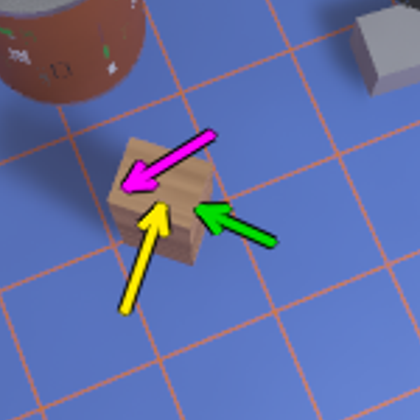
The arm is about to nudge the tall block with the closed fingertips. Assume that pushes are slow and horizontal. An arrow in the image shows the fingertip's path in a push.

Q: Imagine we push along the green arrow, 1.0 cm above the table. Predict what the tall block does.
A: It slides, and turns counterclockwise by about 35° (seen from above).
